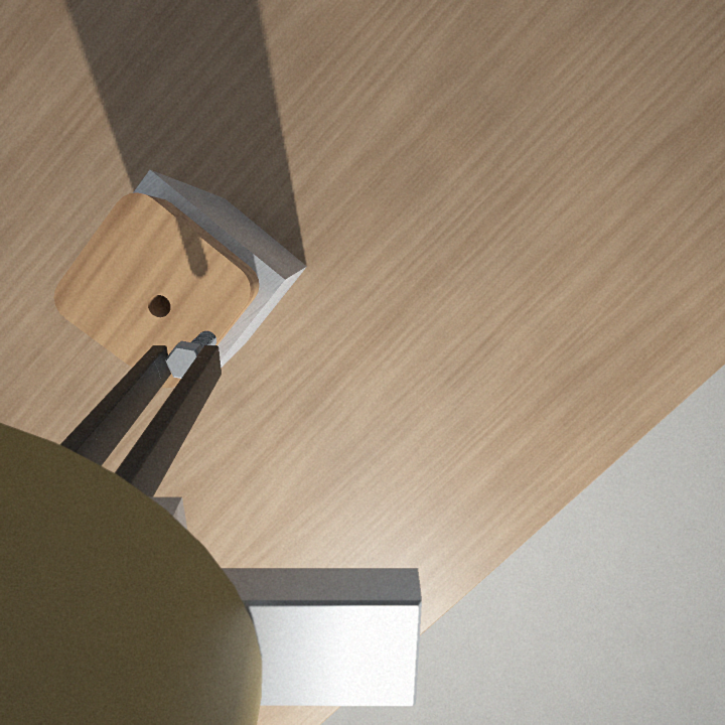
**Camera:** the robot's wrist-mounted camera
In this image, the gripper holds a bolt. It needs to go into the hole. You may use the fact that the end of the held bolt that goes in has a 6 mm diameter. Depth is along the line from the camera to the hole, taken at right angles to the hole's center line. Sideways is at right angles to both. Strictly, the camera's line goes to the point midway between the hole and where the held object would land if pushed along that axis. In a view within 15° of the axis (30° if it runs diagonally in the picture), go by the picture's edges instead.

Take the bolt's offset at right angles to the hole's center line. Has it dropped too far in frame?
Yes

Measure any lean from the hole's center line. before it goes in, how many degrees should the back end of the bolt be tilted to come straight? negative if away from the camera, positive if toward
+4°

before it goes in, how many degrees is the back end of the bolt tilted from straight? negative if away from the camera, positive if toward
-4°

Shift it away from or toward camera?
Away

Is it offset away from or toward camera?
Toward

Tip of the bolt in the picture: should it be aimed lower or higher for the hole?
lower

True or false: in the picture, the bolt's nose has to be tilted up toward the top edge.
False
